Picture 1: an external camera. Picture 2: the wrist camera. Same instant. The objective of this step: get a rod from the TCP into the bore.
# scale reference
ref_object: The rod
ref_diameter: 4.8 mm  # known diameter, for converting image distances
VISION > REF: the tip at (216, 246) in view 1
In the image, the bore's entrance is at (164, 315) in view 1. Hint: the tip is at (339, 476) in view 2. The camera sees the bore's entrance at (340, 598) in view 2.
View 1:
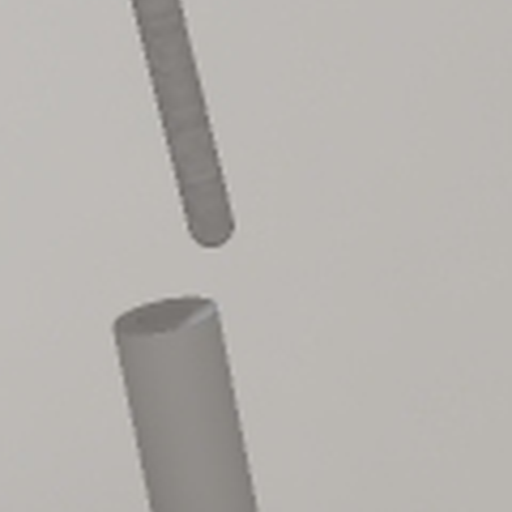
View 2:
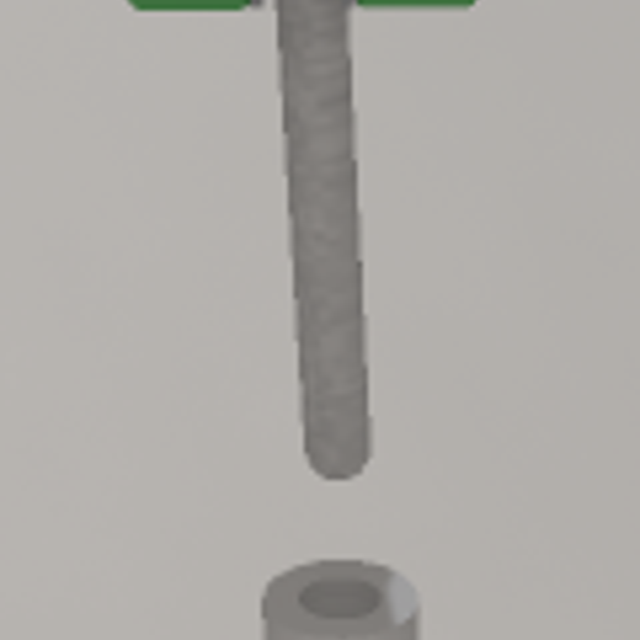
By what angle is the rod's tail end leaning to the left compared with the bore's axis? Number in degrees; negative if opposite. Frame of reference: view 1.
+3
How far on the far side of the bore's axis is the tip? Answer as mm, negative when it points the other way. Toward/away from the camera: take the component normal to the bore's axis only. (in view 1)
+10.2
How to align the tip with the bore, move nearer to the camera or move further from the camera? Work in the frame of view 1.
nearer
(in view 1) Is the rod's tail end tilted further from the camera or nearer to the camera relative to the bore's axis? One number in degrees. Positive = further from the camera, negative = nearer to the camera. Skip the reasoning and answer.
+1
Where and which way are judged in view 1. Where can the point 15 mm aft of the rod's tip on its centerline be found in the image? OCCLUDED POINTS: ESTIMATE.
(182, 108)
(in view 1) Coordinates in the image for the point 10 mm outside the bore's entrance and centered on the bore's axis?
(145, 221)
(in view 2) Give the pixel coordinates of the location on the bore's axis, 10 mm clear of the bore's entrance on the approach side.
(339, 469)
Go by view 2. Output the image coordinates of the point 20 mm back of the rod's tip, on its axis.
(324, 221)
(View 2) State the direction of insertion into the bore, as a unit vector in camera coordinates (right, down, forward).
[0.01, 0.89, 0.46]
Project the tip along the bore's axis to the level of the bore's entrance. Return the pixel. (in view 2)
(339, 513)
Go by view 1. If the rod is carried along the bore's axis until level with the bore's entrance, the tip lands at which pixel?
(221, 274)
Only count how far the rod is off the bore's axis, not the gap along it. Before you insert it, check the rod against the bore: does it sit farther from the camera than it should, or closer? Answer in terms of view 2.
Farther
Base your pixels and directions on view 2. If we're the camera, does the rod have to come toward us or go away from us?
toward us
